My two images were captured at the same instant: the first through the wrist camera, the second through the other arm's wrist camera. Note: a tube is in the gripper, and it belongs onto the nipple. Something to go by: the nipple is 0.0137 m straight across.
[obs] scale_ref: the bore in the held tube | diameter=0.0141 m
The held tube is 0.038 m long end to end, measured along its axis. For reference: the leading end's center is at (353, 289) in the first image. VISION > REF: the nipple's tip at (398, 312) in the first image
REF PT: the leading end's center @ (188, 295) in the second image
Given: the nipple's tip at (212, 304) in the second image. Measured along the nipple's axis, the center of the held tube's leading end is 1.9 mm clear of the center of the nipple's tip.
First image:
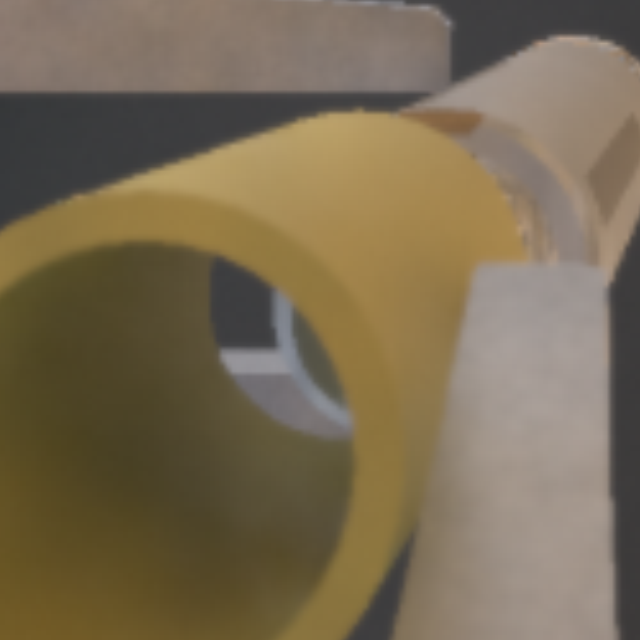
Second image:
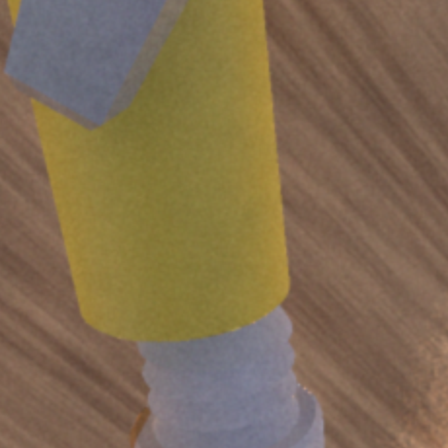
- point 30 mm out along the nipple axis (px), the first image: (257, 457)
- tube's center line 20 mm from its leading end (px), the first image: (259, 365)
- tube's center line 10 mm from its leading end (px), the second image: (170, 183)
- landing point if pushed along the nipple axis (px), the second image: (191, 314)
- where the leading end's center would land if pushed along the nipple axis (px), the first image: (360, 283)
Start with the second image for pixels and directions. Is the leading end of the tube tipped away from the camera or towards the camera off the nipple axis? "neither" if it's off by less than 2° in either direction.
neither
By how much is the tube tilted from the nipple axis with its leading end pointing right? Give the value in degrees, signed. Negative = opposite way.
+1
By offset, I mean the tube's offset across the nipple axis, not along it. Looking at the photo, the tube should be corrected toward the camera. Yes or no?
No
